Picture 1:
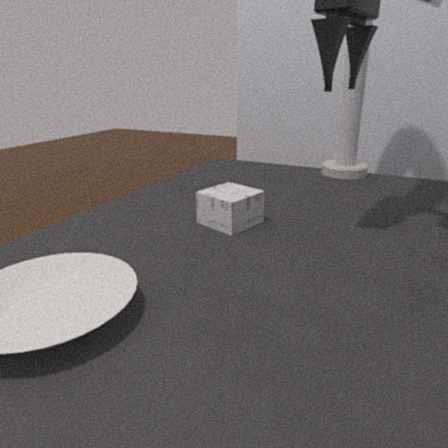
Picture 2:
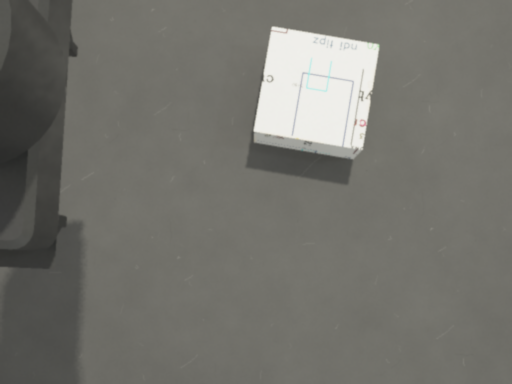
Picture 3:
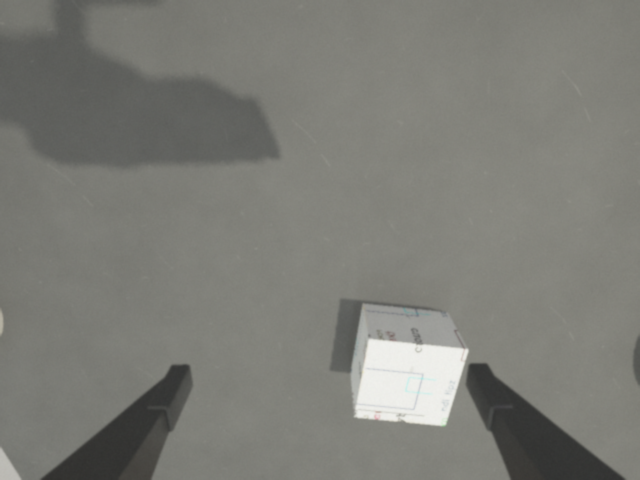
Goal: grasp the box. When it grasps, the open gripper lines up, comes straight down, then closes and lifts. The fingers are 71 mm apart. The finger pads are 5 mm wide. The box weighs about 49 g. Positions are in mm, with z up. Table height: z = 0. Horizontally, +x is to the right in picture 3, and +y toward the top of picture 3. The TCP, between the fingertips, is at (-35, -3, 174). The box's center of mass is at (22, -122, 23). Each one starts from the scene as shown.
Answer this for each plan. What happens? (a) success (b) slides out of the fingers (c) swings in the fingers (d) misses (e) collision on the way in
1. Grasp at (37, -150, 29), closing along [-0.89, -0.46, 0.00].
b
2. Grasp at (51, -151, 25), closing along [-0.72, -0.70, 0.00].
b
